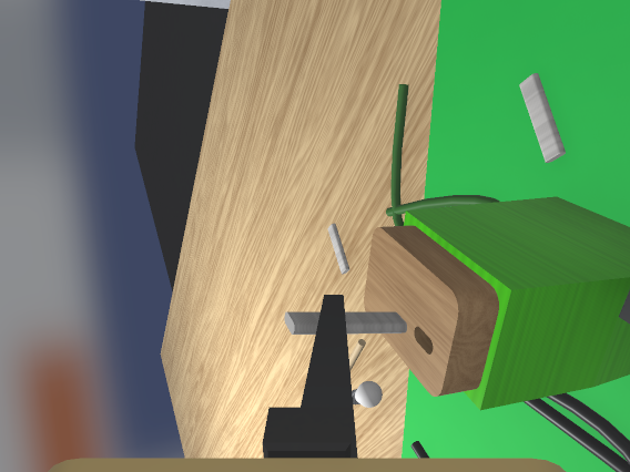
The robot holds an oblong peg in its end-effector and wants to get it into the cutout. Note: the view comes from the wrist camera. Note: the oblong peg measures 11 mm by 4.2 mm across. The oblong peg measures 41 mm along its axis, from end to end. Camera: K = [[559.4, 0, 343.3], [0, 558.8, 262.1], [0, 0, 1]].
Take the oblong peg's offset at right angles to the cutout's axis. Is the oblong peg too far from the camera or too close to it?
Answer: Too far from the camera, by 11 mm.
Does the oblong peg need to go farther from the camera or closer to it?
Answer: Closer to the camera, by 11 mm.
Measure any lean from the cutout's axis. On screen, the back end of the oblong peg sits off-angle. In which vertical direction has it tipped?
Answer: Up
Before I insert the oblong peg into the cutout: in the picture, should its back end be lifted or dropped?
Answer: Dropped
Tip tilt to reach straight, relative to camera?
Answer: 3° toward the camera.
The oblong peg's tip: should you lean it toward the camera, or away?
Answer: toward
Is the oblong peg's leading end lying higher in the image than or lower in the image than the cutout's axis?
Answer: higher
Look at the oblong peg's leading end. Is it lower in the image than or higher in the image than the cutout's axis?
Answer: higher
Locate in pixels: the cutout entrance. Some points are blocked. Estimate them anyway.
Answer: [423, 340]
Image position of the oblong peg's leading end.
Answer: [399, 322]
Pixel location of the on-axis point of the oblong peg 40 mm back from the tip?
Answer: [292, 322]
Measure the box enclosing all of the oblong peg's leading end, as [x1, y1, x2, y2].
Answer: [392, 312, 407, 332]
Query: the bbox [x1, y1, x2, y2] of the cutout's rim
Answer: [414, 326, 432, 354]
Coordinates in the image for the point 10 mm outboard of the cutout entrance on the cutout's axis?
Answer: [396, 343]
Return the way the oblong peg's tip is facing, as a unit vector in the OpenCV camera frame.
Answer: [0.91, 0.04, 0.40]
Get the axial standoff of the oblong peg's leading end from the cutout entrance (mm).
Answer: 2 mm
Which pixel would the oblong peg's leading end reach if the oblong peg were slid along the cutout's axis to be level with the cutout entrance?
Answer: [405, 321]
